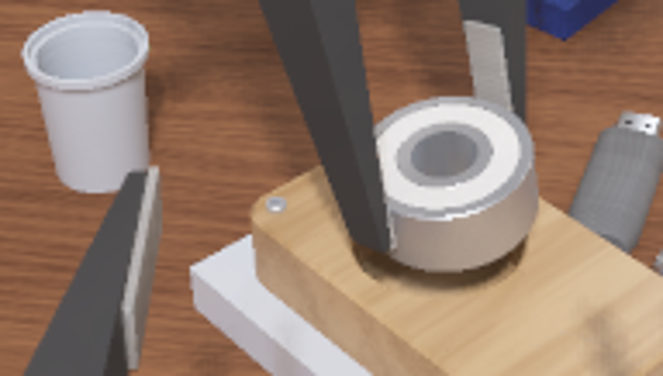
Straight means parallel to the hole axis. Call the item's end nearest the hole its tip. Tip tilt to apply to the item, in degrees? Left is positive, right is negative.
+7°

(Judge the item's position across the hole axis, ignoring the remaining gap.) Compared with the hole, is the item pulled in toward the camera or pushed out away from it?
Pushed out

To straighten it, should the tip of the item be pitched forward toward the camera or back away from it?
The tip should be pitched forward toward the camera.

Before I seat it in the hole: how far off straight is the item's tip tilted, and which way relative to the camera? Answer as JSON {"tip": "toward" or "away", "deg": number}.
{"tip": "away", "deg": 5}

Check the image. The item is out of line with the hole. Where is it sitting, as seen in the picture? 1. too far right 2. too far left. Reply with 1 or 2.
1
